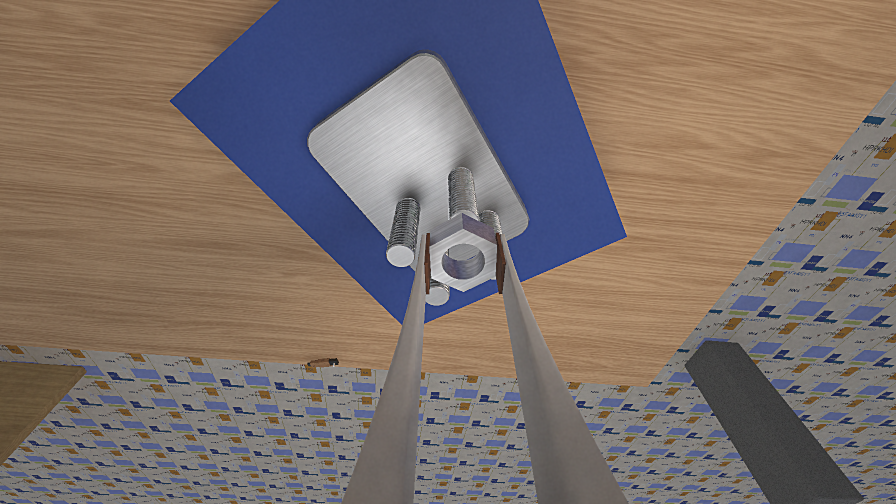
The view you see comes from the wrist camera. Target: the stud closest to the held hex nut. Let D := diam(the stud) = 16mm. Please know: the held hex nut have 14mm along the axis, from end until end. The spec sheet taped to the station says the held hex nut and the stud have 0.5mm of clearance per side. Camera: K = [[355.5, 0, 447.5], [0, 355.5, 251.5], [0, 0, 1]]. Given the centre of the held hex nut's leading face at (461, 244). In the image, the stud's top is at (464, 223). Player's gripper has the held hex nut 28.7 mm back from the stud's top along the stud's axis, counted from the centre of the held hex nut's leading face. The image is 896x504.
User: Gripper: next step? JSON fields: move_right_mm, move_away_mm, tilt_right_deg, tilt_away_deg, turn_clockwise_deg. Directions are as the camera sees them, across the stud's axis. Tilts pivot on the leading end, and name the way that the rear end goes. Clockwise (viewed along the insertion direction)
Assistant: {"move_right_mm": 1.6, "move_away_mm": 8.6, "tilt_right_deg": 0, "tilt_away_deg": 5, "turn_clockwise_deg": 0}

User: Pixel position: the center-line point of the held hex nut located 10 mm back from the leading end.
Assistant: (462, 257)

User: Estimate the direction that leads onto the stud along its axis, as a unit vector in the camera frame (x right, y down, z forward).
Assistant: [-0.01, -0.61, 0.80]

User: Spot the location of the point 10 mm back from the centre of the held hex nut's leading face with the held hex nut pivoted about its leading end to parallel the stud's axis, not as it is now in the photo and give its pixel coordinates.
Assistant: (462, 258)
